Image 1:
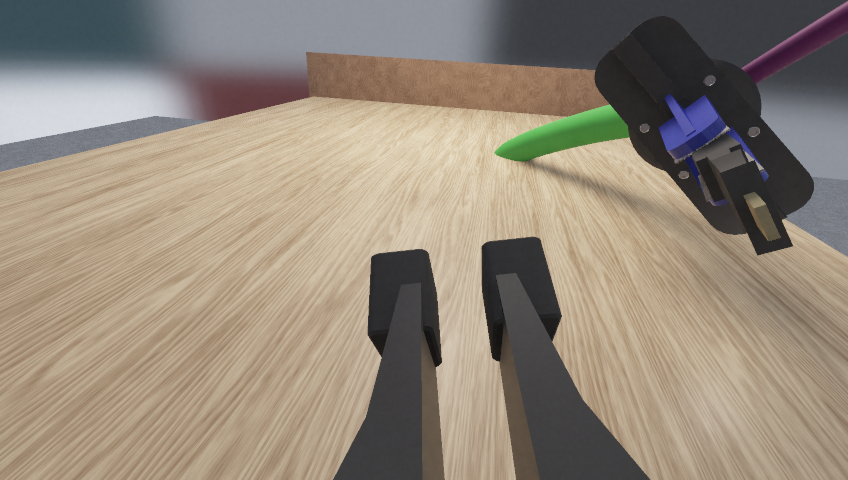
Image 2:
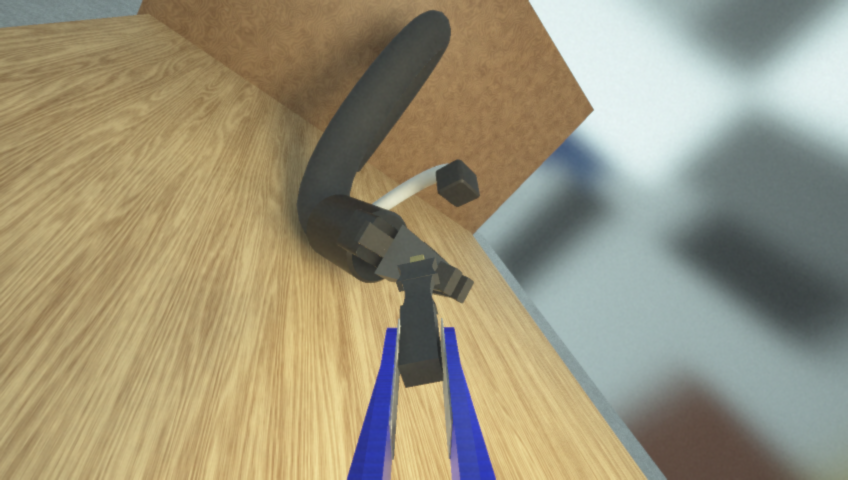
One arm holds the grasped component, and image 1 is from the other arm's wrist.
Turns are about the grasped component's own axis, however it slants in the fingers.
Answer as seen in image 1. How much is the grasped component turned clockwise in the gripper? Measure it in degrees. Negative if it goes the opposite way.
13
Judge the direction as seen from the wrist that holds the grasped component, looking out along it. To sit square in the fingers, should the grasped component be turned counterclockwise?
no
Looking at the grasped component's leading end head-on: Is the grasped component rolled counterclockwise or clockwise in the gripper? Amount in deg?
clockwise, 13°
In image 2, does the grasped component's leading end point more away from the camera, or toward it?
away
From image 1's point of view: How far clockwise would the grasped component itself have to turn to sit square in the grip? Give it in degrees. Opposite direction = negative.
-13
